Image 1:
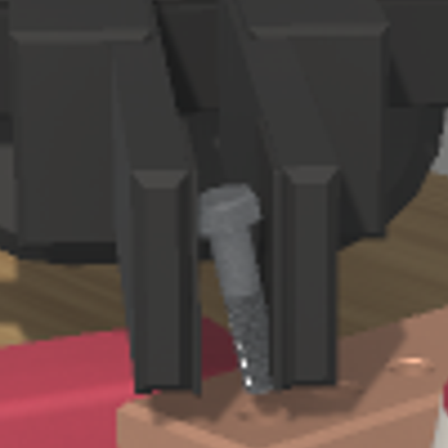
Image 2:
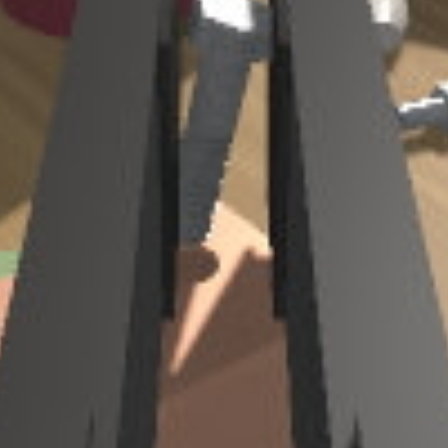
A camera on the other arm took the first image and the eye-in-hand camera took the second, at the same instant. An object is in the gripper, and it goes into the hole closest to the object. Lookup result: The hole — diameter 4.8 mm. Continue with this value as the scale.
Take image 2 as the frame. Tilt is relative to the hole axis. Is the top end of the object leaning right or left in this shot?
Right.
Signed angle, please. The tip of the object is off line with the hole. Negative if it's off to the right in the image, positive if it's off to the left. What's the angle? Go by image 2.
12°
